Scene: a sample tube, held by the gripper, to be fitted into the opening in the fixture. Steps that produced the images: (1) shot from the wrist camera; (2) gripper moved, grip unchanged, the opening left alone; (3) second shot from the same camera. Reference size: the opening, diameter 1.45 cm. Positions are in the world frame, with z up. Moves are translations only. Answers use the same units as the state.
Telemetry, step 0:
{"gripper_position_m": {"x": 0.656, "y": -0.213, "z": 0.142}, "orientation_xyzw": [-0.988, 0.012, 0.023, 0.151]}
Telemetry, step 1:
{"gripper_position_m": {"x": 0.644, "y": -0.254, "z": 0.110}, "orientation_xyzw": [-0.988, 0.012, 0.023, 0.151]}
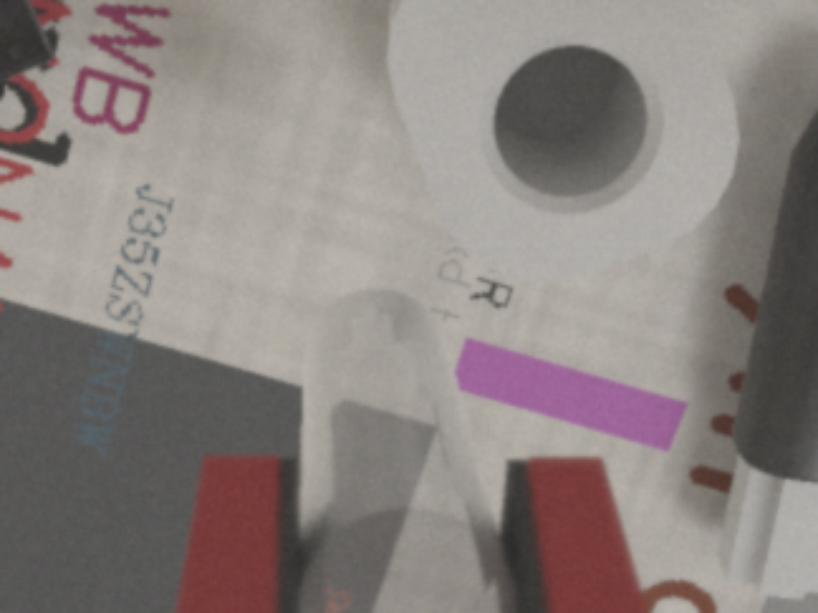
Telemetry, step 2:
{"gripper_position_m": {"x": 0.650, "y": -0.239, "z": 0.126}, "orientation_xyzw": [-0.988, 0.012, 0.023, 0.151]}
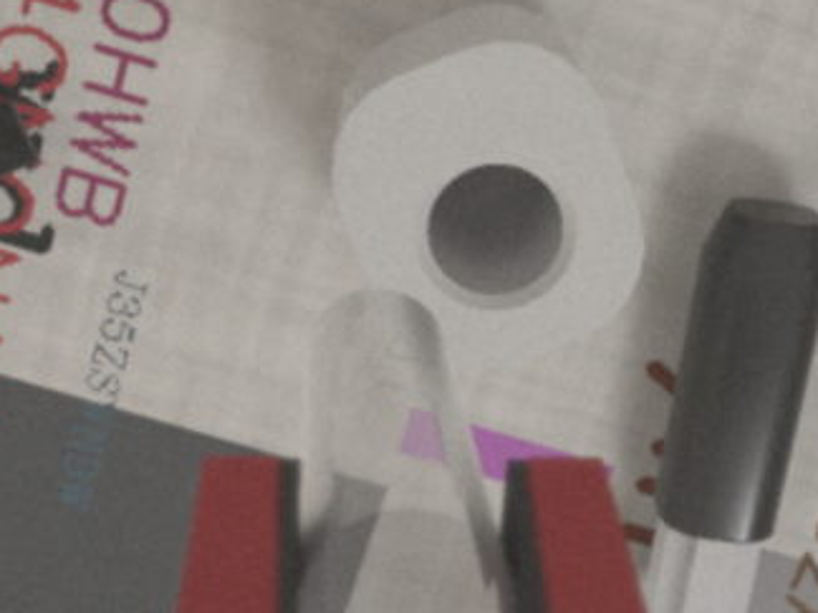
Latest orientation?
[-0.988, 0.012, 0.023, 0.151]
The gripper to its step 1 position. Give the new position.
{"x": 0.644, "y": -0.254, "z": 0.110}
